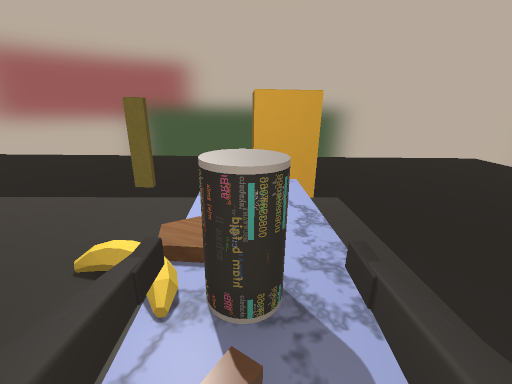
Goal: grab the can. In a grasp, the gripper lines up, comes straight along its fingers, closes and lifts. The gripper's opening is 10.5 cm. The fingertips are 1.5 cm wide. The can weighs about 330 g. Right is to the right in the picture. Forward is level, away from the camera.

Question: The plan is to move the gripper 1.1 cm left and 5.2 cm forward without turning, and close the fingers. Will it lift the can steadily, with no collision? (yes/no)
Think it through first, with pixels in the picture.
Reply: Open fingertips: (173, 213) and (309, 216)
Their height above the table: 7.7 cm
Way in: clear.
The fingers overlap it by 3.0 cm from their tips.
Width at the pads: 6.5 cm
Once gripped, the pads press on it about 5° from head-on.
Weight: about 330 g
Center of mass: (244, 231)
The pads can hold that.
Answer: yes

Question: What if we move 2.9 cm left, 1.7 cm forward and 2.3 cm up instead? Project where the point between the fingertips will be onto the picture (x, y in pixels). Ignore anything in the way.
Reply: (208, 203)

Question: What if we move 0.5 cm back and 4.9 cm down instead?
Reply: (253, 326)
